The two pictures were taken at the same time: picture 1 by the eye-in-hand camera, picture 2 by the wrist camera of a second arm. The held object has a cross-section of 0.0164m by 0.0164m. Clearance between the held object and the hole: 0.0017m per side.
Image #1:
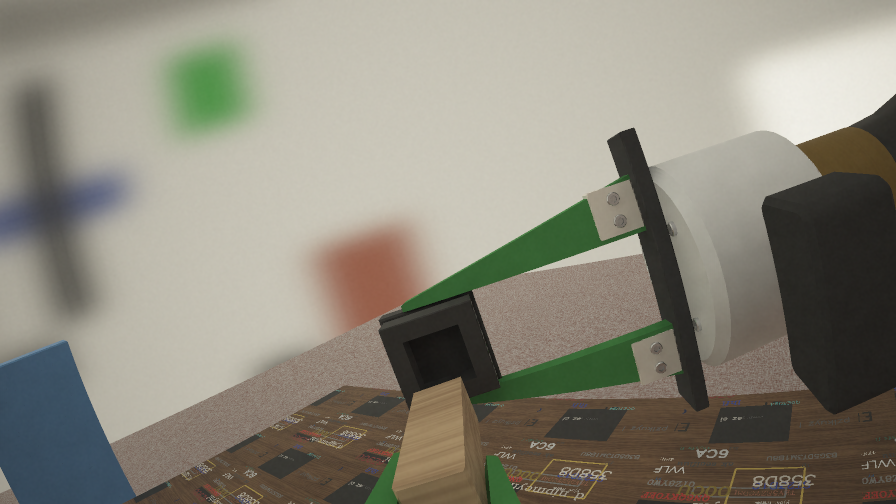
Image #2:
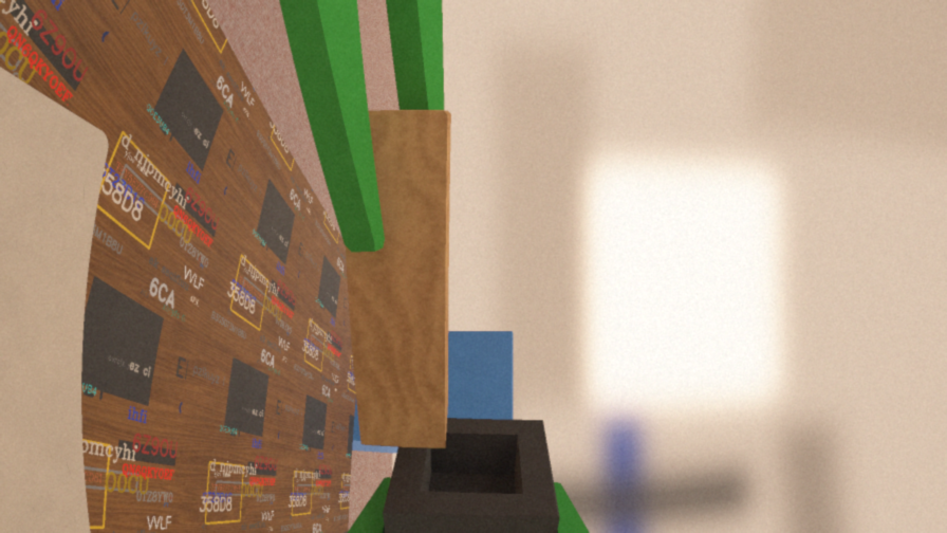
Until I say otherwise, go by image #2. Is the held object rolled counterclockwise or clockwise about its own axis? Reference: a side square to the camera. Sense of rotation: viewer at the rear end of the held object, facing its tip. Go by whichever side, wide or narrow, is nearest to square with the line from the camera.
Clockwise

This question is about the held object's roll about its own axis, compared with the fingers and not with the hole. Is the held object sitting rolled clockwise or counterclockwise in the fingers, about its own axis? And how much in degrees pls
Counterclockwise, 22.7°

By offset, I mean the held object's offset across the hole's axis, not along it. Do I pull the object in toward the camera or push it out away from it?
Pull it in toward the camera, 4 mm.

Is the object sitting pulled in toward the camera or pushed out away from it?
Pushed out away from the camera, 4 mm.

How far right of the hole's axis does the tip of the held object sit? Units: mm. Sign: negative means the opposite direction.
-14

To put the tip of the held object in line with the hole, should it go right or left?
Right

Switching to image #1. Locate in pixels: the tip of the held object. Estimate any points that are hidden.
(446, 406)

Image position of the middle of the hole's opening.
(439, 360)

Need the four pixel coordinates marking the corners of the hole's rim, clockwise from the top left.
(402, 342), (458, 324), (477, 377), (422, 395)

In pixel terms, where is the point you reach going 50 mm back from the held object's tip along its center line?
(443, 482)

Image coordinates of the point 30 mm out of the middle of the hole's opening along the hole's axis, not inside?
(437, 390)

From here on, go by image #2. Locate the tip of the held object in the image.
(407, 425)

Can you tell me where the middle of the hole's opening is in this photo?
(473, 461)

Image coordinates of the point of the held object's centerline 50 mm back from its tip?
(400, 179)

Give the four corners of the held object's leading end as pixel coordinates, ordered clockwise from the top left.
(376, 403), (445, 406), (442, 448), (365, 445)

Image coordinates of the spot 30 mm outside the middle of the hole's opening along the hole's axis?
(477, 332)

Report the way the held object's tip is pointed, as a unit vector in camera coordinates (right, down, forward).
[-0.02, 0.95, 0.30]

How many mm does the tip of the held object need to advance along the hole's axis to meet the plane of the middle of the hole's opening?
7 mm

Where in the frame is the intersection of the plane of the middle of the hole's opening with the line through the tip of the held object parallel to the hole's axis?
(408, 450)

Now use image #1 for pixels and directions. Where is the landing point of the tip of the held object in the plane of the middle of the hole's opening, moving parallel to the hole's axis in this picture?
(446, 398)
